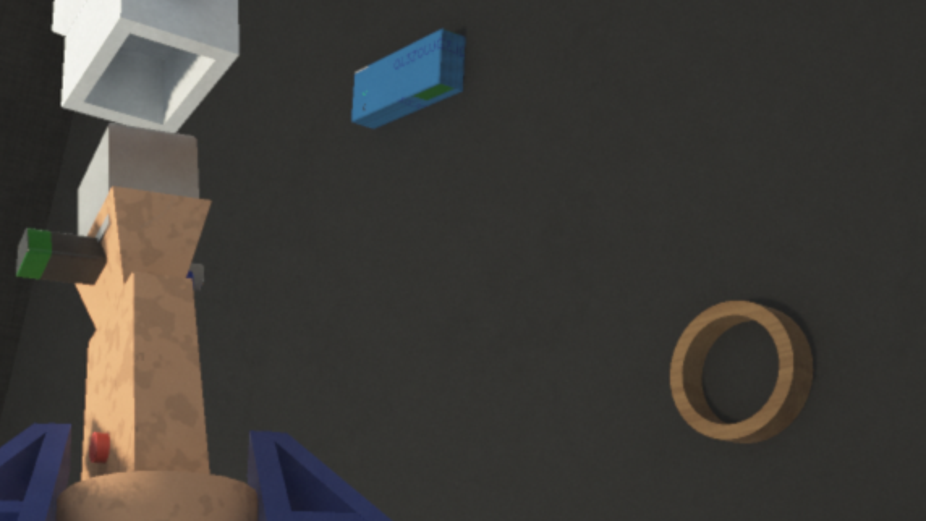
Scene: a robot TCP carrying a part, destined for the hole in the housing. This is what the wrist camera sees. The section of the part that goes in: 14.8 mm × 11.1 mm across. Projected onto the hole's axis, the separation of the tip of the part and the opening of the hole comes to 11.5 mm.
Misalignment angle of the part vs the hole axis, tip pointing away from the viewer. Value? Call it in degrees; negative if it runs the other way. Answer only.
-1
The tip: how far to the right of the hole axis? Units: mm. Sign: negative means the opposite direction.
-1.2
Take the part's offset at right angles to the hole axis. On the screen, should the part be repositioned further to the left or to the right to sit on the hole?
It should be repositioned further to the right.
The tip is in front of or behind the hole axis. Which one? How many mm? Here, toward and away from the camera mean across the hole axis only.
Behind, 1.0 mm
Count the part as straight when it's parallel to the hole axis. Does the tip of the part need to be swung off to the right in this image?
Yes.
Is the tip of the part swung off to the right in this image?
No.
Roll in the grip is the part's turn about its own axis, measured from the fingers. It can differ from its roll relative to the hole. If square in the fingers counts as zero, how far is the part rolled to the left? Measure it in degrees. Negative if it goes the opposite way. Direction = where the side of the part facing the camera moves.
-17
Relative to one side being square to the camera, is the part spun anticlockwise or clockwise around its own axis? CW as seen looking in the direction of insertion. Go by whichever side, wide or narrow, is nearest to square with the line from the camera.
Clockwise
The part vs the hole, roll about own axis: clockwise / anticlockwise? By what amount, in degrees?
Anticlockwise, 7°
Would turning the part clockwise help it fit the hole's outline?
Yes.
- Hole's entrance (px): (147, 81)
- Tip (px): (135, 160)
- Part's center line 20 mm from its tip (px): (137, 303)
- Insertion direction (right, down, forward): [0.01, -0.89, 0.46]
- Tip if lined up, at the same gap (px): (145, 155)
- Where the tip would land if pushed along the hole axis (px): (137, 86)
